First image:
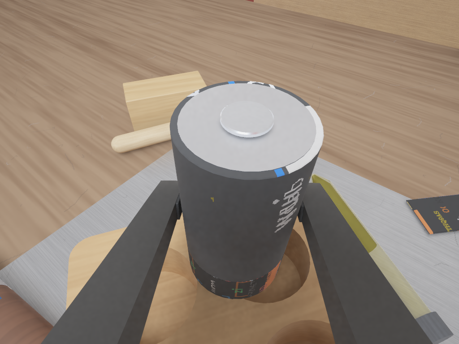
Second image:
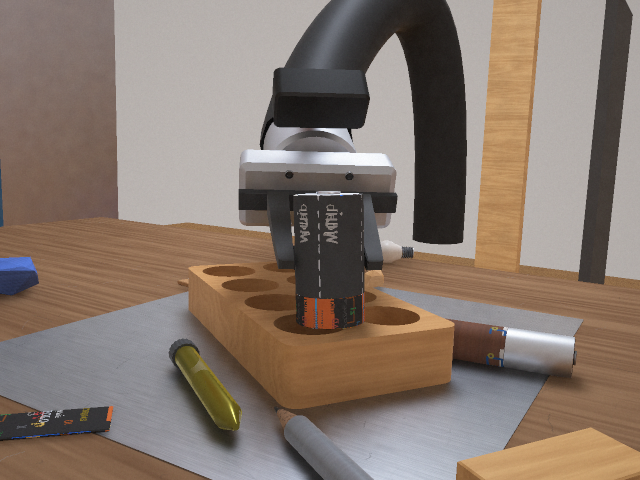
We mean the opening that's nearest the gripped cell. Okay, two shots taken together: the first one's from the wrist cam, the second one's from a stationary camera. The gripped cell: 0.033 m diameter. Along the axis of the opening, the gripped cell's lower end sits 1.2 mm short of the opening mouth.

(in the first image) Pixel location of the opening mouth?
(261, 254)
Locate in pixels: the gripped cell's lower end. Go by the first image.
(234, 253)
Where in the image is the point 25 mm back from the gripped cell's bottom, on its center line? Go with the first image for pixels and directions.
(238, 214)
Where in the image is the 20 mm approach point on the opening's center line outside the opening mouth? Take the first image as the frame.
(265, 222)
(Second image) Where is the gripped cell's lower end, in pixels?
(330, 321)
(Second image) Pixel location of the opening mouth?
(310, 323)
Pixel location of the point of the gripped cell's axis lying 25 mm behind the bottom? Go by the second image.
(329, 269)
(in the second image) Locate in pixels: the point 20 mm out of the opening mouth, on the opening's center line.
(311, 282)
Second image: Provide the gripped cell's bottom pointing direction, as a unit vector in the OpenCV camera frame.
[0.02, 0.99, 0.11]
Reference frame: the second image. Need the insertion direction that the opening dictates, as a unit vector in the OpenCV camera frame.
[-0.03, 0.99, 0.15]
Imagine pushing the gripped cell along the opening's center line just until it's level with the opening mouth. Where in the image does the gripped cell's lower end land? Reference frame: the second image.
(330, 323)
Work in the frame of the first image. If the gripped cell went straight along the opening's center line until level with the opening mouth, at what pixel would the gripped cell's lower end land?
(234, 255)
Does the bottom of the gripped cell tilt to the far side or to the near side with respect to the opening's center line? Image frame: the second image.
near side
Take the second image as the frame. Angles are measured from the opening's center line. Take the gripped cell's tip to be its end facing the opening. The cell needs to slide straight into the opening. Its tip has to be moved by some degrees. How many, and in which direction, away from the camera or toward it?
3 degrees, away from the camera.
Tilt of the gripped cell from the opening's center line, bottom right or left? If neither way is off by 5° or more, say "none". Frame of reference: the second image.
none
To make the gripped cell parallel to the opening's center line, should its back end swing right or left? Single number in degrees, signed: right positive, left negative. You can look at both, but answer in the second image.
3
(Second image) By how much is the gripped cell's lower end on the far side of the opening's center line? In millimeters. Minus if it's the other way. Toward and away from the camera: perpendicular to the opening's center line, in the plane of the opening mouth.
1
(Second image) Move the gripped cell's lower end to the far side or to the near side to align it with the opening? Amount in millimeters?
1 mm to the near side
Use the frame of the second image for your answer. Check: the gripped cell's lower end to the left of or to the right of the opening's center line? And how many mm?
10 mm right
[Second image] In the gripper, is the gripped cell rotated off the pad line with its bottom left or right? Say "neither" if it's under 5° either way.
neither
